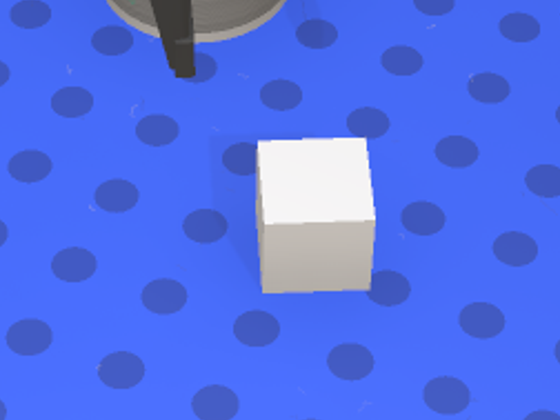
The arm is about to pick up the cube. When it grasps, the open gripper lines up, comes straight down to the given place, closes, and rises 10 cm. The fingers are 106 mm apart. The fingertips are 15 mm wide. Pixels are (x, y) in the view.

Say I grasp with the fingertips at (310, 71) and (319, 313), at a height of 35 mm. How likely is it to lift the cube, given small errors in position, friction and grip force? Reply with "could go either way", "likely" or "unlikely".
could go either way
